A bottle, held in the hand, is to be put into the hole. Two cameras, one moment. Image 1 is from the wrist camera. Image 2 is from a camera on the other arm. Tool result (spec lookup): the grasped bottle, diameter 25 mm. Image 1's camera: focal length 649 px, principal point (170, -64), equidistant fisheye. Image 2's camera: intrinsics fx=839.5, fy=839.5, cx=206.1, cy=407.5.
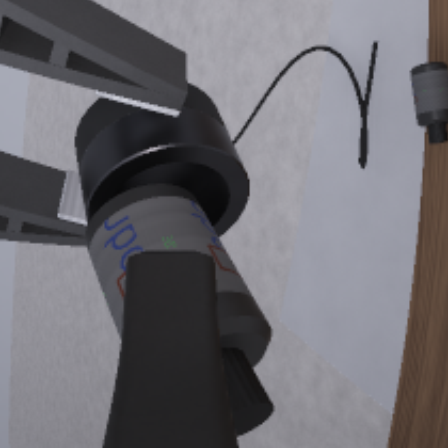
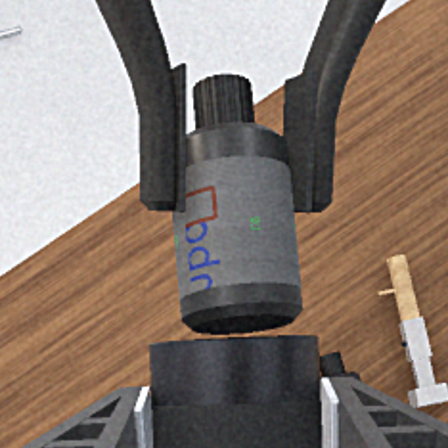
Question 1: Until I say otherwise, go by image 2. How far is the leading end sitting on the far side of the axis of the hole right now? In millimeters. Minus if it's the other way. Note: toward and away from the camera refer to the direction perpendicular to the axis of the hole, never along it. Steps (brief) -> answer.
Image 2: leading end at (242, 325), hole at (233, 340)
Image 1: leading end at (140, 221), hole at (170, 207)
Let g be the gap along the axis, d the offset away from image 2's camera, and s the offset to the right in image 2
s ≈ 2.1 mm
In image 2 it looks 3.0 mm out along the axis: 1.0 g - 0.03 d = 3.0
In image 1 it looks -6.8 mm across the axis (right is positive): 0.87 d - 0.49 s = -6.8
Solving: g = 2.8 mm, d = -6.6 mm
So: -6.6

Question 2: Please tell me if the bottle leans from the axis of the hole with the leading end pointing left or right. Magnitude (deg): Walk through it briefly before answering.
Leading end at (242, 325)
50 mm back along its center line: (222, 89)
If it were straight, that would be at (232, 76)
The difference has a component of 10.7 px left
At about 4.88 px/mm, that's 10.7 / 4.88 = 2.2 mm
Its back end leans asin(2.2 / 50) = 3° that way, so its leading end points right
So: Right, 3°

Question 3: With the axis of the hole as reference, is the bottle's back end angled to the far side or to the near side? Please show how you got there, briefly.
Leading end at (242, 325)
50 mm back along its center line: (222, 89)
If it were straight, that would be at (232, 76)
The difference has a component of 10.5 px to the far side
At about 1.65 px/mm, that's 10.5 / 1.65 = 6.4 mm
Its back end leans asin(6.4 / 50) = 7° that way, so its leading end points to the near side
So: Far side

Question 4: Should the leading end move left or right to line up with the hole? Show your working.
Leading end at (242, 325), hole at (233, 340)
Gap along the axis ≈ 2.7 mm
Pushed straight in, it lands at (243, 338)
Its miss has a component of 10.3 px right
Scale that way ≈ 4.81 px/mm
Offset = 10.3 / 4.81 = 2.1 mm
So: Left
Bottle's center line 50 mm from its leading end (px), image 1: (238, 421)
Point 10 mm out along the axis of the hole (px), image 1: (180, 241)
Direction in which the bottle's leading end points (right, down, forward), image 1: [-0.34, -0.36, 0.87]
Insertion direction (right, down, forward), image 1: [-0.21, -0.38, 0.90]
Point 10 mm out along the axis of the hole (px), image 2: (231, 292)
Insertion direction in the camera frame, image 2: [0.05, 1.00, 0.05]
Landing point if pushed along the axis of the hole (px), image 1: (138, 211)

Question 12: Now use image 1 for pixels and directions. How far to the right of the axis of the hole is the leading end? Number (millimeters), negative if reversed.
-6.8
